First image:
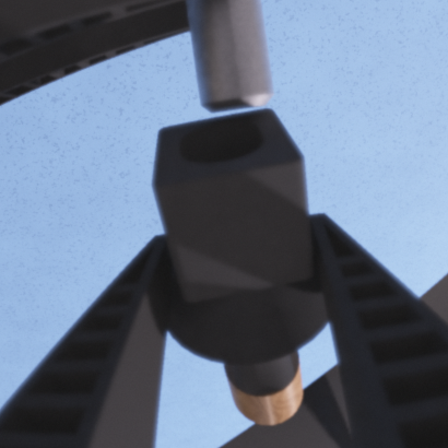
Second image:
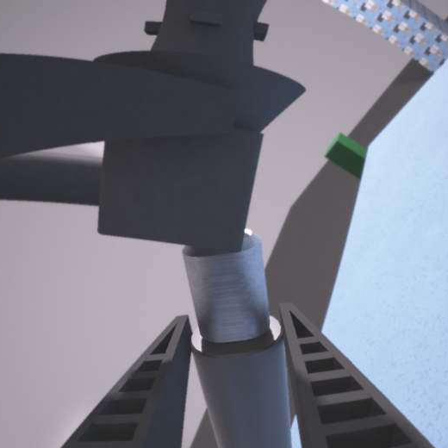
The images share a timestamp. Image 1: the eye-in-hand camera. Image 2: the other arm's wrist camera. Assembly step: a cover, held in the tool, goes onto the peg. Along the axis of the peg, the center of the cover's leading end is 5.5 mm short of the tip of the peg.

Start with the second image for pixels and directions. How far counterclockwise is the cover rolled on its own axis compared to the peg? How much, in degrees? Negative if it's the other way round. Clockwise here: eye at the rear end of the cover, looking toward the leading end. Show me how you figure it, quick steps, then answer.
Across its leading end, its midline runs from (112,219) to (239,236)
Matched to the peg, that would run from (112,219) to (239,237)
So it's rolled about 2° counterclockwise
Answer: 2
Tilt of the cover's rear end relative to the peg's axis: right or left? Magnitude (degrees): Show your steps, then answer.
Leading end at (174,227)
50 mm back along its center line: (211,16)
If it were straight, that would be at (139,18)
The difference has a component of 71.4 px right
At about 4.66 px/mm, that's 71.4 / 4.66 = 15.3 mm
Its rear end leans asin(15.3 / 50) = 18° that way, so its leading end points left
Answer: 18° right
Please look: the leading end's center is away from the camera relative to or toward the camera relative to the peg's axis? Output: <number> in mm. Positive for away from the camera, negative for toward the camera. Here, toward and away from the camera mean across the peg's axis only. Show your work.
The second image: leading end at (174,227), peg at (219,236)
The first image: leading end at (220,140), peg at (237,109)
Let g be the gap along the axis, d the offset away from the second image's camera, and s the offset to the right in the second image
s ≈ -10.3 mm
In the second image it looks 4.0 mm out along the axis: 0.95 g + 0.3 d + 0.02 s = 4.0
In the first image it looks -4.0 mm across the axis (right is positive): 1.0 d + 0.04 s = -4.0
Solving: g = 5.6 mm, d = -3.6 mm
Answer: -3.6
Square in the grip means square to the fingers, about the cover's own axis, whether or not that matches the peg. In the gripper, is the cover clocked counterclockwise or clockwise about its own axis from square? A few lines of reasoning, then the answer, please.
Across its leading end, its midline runs from (112,219) to (239,236)
Square in the fingers, that would run from (110,221) to (238,234)
So it's rolled about 7° clockwise
Answer: clockwise
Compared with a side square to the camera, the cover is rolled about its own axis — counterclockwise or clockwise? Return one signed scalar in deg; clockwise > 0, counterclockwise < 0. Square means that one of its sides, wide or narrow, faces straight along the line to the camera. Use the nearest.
6
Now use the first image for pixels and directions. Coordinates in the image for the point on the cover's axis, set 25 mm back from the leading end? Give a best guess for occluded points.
(240,248)
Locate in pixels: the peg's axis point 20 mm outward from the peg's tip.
(251,201)
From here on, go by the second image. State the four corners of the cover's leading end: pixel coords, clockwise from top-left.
(94,234), (125,208), (237,224), (241,254)
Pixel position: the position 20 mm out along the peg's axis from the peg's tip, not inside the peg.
(207,157)
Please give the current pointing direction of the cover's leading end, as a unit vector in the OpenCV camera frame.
[-0.18, 0.88, 0.44]
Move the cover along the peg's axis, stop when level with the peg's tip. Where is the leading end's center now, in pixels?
(179,249)
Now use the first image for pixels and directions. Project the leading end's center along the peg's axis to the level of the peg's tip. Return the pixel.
(216,111)
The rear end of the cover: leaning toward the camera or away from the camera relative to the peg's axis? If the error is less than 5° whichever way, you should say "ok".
away
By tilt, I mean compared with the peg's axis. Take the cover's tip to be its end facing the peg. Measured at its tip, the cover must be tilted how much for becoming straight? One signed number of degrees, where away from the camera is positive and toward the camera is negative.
+18°
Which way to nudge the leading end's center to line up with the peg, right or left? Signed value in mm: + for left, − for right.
-4.2
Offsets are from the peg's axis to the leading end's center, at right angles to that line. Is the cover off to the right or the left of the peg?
It's off to the left.
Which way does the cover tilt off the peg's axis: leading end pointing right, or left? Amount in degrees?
1° left
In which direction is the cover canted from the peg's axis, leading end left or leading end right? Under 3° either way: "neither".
neither
